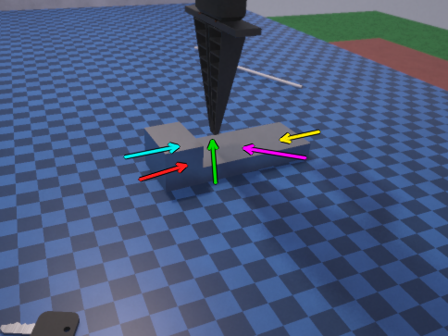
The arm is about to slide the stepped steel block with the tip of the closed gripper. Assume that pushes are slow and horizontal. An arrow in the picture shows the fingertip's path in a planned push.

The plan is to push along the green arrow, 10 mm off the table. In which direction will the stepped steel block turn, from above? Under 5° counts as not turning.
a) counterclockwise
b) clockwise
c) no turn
b
